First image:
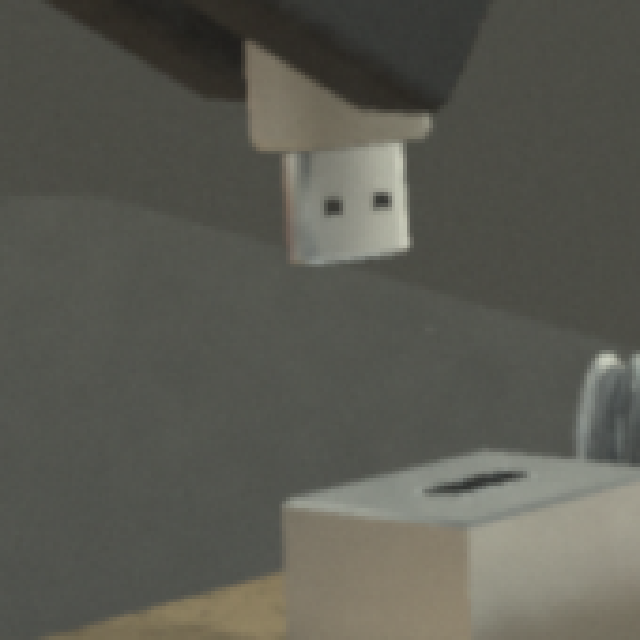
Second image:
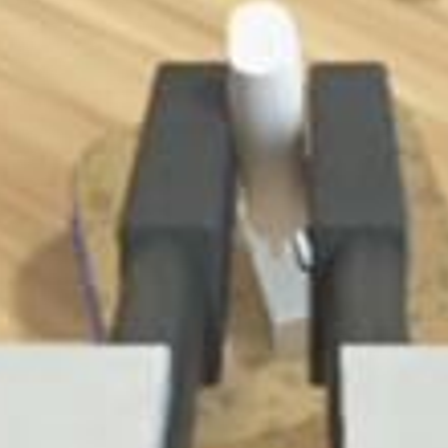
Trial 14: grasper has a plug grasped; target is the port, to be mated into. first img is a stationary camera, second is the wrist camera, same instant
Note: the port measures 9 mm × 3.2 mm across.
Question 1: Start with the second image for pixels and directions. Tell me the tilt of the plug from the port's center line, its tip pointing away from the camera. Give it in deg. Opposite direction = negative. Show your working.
If it were straight, the plug would be seen about 33° from end-on
It's seen about 32° from end-on
Its rear end leans 33 - 32 = 1° toward the camera, so its tip points away from the camera
Answer: +1
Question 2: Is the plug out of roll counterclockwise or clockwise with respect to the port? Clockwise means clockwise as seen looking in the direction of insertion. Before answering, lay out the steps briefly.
Across its tip, its midline runs from x=270, y=234 to x=290, y=233
Matched to the port, that would run from x=271, y=236 to x=290, y=231
So it's rolled about 16° clockwise
Answer: clockwise
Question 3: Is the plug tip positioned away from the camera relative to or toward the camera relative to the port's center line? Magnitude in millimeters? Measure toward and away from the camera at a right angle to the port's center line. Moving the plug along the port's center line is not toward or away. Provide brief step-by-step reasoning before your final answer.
The second image: tip at x=280, y=233, port at x=304, y=247
The first image: tip at x=349, y=257, port at x=476, y=483
Let g be the gap along the axis, d the offset away from the second image's camera, and s the offset to the right in the second image
s ≈ -3.1 mm
In the second image it looks 1.8 mm out along the axis: 0.53 g + 0.85 d + 0.01 s = 1.8
In the first image it looks 13.8 mm out along the axis: 0.98 g + 0.11 d - 0.14 s = 13.8
Solving: g = 14.4 mm, d = -6.8 mm
Answer: toward, 6.8 mm
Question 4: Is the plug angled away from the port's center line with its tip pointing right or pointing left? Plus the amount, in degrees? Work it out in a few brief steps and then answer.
Tip at x=280, y=233
30 mm back along its center line: x=265, y=92
If it were straight, that would be at x=277, y=87
The difference has a component of 12.0 px left
At about 9.02 px/mm, that's 12.0 / 9.02 = 1.3 mm
Its rear end leans asin(1.3 / 30) = 2° that way, so its tip points right
Answer: right, 2 degrees
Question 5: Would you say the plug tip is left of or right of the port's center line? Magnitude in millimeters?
left, 3.1 mm
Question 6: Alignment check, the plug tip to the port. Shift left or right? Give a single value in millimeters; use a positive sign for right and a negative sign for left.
+3.1
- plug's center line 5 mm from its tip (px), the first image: x=344, y=175
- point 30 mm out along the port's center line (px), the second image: x=304, y=115
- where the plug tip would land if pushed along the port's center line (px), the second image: x=282, y=291
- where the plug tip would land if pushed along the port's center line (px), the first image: x=356, y=491
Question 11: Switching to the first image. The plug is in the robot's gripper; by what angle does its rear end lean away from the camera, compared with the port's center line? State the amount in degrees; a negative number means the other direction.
+1
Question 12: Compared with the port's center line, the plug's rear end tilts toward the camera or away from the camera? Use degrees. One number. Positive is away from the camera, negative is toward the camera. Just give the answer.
+1
